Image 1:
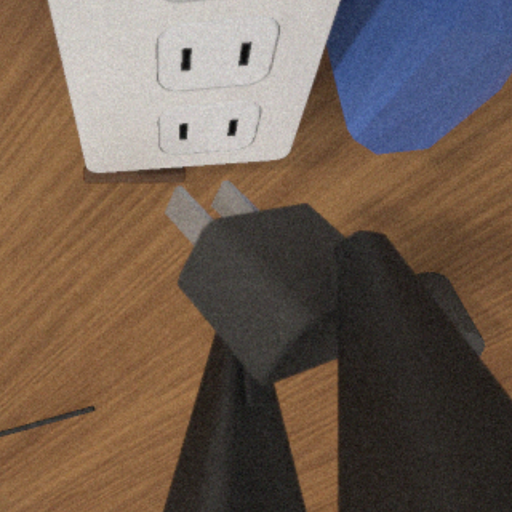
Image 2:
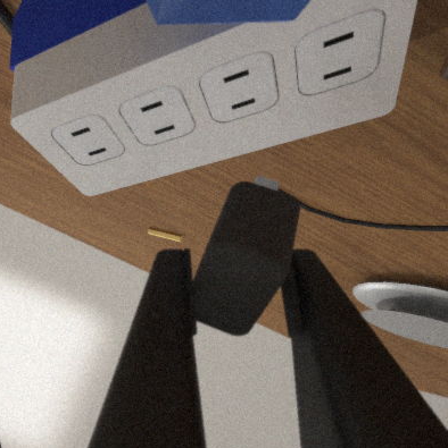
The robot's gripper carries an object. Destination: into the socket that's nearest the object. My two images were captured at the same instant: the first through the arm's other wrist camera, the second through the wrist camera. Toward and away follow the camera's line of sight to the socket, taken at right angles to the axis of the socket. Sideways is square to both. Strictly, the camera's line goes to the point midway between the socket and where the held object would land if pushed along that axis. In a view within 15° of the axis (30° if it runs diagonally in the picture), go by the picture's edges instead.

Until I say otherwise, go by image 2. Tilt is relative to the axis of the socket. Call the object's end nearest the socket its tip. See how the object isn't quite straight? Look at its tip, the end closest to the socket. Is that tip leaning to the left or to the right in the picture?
Right
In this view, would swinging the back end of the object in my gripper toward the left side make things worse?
Yes
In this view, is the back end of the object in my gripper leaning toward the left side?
Yes
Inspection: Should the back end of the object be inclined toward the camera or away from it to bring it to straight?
The back end should be inclined 31° away from the camera.
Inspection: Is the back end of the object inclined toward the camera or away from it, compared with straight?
The back end is inclined 31° toward the camera.
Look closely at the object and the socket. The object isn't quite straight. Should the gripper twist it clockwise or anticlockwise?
anticlockwise
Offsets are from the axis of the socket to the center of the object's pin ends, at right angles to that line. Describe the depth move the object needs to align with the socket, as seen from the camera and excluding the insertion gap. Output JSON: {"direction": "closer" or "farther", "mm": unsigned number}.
{"direction": "closer", "mm": 6.2}
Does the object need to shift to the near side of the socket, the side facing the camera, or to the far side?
near
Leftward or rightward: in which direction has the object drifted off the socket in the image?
Rightward
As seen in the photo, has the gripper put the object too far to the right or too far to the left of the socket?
It has put it too far to the right.
